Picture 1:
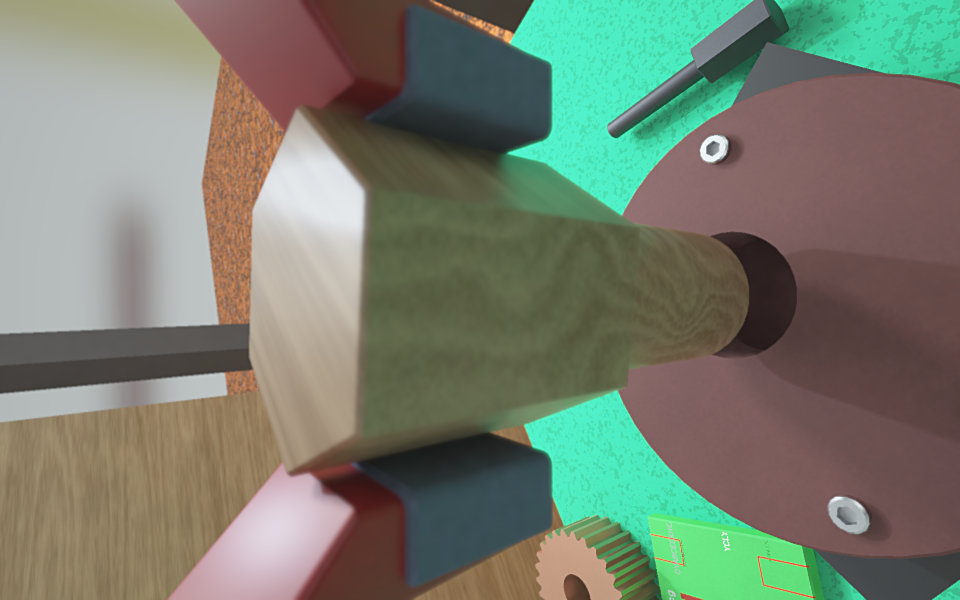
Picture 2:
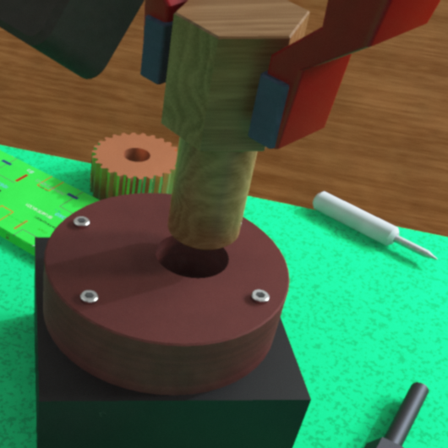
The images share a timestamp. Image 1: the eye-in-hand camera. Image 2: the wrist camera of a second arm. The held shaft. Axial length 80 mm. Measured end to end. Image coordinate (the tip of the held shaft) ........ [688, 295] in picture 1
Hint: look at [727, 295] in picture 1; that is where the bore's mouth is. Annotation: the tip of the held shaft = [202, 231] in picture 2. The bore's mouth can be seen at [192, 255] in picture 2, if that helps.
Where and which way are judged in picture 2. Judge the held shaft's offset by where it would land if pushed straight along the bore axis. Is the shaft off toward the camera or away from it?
away
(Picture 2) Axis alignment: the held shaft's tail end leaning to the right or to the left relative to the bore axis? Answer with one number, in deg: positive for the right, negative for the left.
-0.7
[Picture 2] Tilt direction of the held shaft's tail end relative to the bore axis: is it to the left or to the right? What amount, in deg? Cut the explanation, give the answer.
0.7 degrees left
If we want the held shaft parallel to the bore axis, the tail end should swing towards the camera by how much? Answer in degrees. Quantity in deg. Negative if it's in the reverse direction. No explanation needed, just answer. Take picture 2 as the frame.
-1.9
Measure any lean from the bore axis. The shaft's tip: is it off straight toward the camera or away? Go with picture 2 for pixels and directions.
Away, by 1.9°.
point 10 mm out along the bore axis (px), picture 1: [702, 295]
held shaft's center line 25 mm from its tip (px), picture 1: [613, 295]
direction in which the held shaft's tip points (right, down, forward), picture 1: [0.78, 0.00, 0.63]
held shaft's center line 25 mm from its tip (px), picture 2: [213, 172]
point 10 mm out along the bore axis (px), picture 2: [196, 233]
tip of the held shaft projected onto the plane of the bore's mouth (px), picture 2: [198, 252]
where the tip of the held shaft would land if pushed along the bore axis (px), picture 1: [712, 295]
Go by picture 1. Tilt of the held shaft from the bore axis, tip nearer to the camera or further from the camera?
further
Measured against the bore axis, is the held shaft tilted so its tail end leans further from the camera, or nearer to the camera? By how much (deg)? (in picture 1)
1.9 degrees nearer
